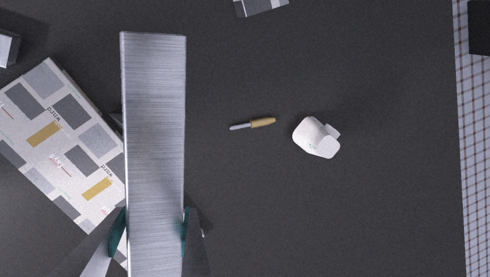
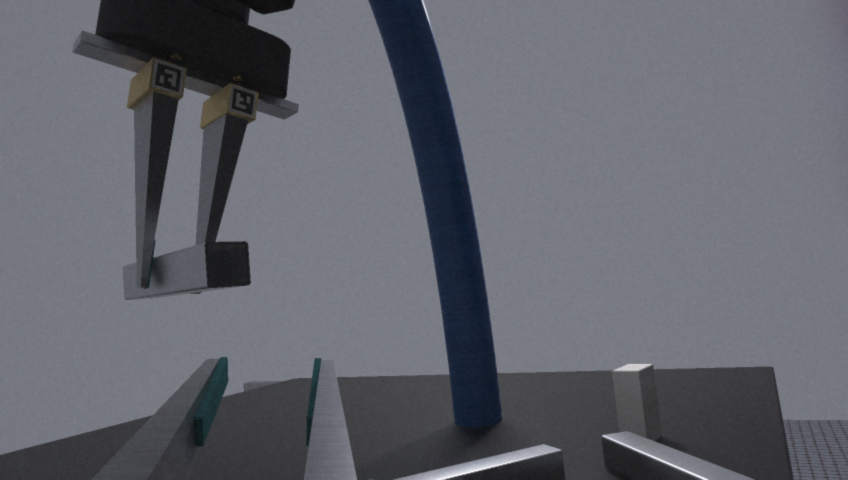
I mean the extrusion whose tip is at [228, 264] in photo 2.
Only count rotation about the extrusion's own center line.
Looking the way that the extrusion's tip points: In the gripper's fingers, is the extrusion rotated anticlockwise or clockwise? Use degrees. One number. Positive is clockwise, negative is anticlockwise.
10
